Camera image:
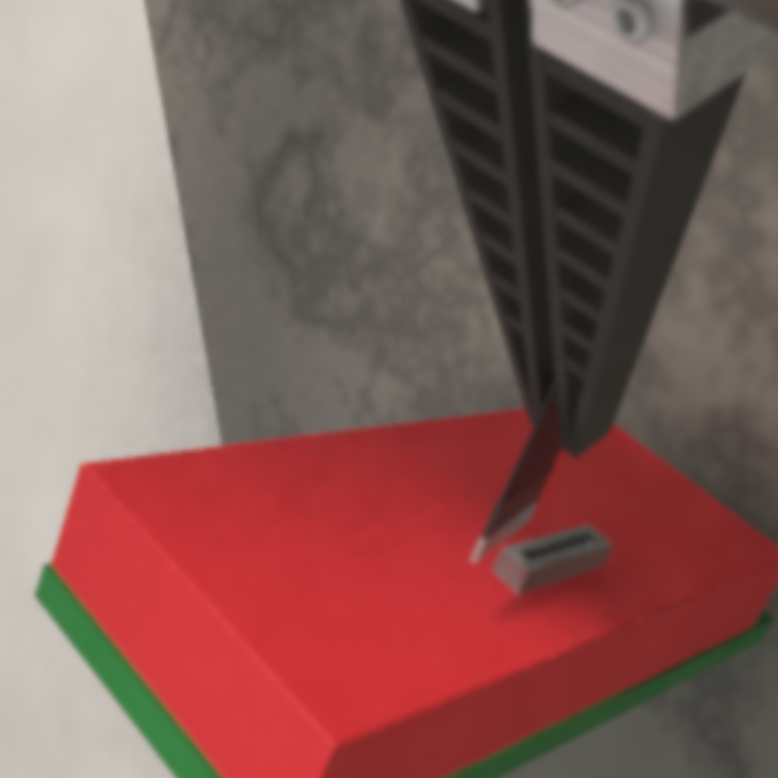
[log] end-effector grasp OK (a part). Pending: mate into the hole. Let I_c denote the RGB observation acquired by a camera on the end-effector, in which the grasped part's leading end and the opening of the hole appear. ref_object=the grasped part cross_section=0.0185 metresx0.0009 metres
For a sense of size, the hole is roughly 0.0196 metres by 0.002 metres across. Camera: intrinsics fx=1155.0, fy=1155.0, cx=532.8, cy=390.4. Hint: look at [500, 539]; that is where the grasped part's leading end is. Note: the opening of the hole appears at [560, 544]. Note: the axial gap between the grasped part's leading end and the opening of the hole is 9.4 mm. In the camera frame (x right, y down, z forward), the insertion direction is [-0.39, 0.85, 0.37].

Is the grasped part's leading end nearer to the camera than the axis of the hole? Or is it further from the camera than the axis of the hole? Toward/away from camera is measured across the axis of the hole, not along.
Nearer
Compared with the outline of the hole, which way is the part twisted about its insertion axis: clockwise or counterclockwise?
It's twisted counterclockwise.
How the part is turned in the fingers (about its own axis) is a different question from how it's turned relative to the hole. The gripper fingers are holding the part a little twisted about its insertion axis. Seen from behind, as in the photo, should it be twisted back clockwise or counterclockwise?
Clockwise
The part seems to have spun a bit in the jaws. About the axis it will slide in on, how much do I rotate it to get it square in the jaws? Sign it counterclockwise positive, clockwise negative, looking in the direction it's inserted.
-16°
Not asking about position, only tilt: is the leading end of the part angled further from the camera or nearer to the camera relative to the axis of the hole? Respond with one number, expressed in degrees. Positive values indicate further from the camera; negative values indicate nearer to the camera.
0
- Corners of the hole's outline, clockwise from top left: [520, 551], [590, 531], [598, 538], [529, 558]
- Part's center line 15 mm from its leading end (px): [541, 453]
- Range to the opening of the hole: 19.4 cm
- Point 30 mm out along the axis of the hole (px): [636, 392]
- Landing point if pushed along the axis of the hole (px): [476, 591]
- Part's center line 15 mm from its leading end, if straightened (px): [541, 453]
